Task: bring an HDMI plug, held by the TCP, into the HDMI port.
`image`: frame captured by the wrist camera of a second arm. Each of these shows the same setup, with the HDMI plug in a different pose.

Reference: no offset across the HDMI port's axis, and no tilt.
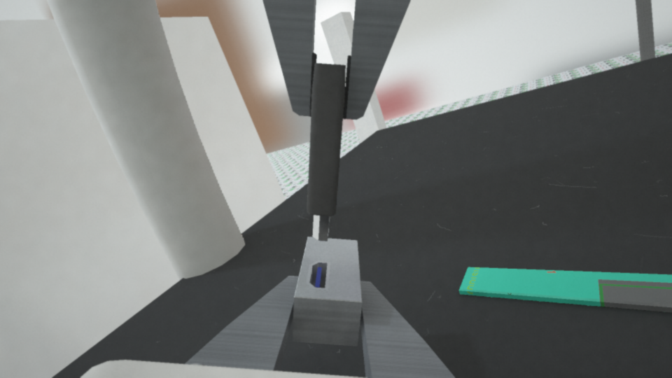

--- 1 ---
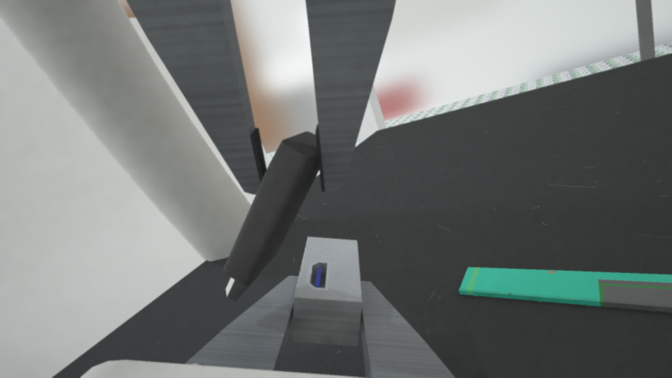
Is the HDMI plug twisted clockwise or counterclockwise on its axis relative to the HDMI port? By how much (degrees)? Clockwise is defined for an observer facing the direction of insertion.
clockwise, 14°
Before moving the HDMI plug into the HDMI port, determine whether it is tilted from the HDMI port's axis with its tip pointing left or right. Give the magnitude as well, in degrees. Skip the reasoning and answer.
left, 21°
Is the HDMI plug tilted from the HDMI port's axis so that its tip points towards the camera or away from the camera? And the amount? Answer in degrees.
away, 9°
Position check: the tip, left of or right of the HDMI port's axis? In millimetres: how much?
left, 23.5 mm
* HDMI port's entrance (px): (318, 274)
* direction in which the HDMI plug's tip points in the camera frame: [-0.44, 0.82, 0.37]

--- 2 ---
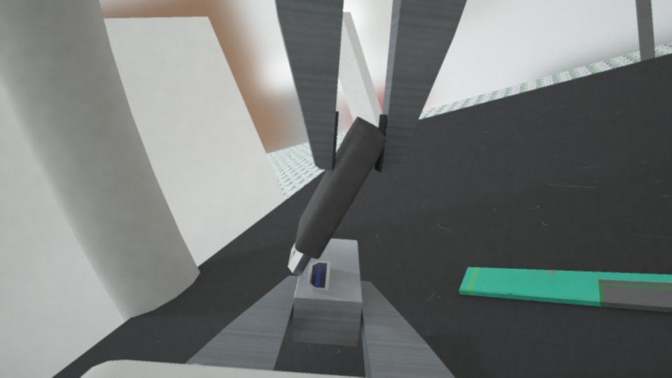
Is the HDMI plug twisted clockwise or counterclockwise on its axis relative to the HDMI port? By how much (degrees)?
counterclockwise, 3°
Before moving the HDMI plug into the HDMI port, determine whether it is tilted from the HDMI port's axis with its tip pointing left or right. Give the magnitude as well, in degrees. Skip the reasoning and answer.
left, 24°
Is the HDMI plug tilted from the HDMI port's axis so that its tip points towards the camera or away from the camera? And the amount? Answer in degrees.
away, 4°
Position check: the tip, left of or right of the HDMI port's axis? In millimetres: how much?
left, 7.5 mm
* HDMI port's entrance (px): (318, 274)
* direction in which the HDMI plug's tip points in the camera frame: [-0.46, 0.83, 0.32]

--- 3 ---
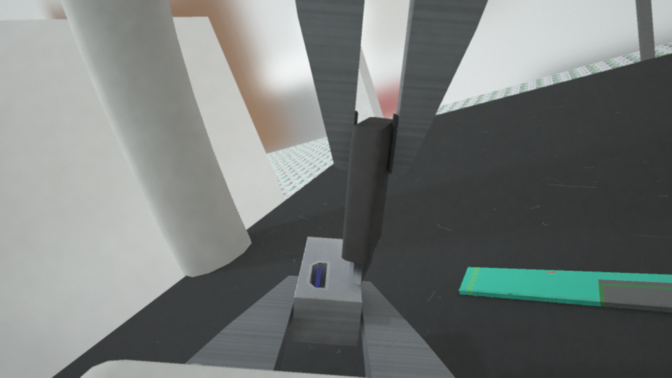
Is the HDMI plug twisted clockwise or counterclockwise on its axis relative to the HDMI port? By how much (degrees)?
clockwise, 18°
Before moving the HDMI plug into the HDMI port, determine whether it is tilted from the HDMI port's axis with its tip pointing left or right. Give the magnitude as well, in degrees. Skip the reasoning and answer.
0°
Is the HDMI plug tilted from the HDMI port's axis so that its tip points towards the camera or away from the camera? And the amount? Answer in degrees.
away, 3°
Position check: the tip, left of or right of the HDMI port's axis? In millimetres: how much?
right, 13.1 mm
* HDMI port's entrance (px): (318, 274)
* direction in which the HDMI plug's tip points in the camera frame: [-0.06, 0.93, 0.36]

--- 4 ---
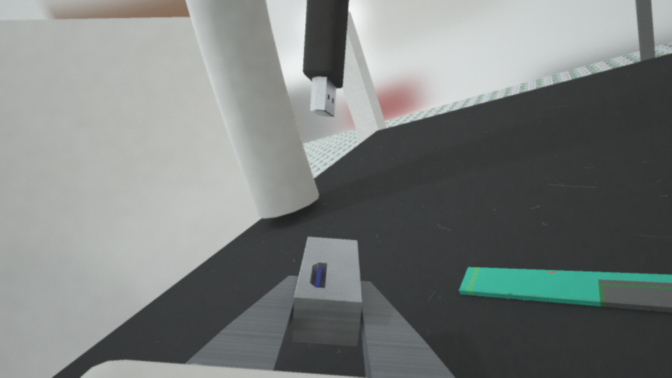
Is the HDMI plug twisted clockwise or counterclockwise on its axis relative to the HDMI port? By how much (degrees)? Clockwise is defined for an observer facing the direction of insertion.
clockwise, 10°
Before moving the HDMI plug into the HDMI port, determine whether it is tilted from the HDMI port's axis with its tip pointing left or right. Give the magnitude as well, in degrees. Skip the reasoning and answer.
left, 1°
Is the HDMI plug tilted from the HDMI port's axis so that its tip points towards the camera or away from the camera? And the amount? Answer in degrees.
towards, 13°
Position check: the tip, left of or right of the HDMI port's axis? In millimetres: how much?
left, 1.8 mm
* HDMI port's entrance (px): (318, 274)
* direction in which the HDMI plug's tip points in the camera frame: [-0.07, 0.99, 0.10]

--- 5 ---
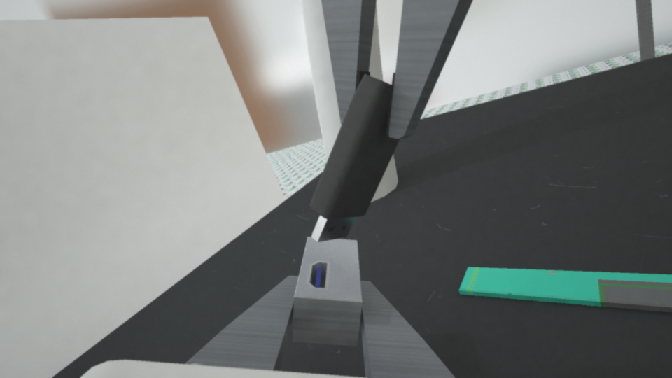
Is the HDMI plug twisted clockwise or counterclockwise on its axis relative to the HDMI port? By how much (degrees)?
clockwise, 42°
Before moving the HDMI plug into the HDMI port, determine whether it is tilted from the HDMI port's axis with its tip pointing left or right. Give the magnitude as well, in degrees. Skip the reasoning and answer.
left, 18°
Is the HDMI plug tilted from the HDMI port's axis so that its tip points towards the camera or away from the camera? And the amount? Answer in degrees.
0°
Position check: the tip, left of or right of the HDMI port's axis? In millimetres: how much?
right, 2.1 mm
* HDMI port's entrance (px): (318, 274)
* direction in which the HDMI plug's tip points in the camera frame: [-0.37, 0.88, 0.30]
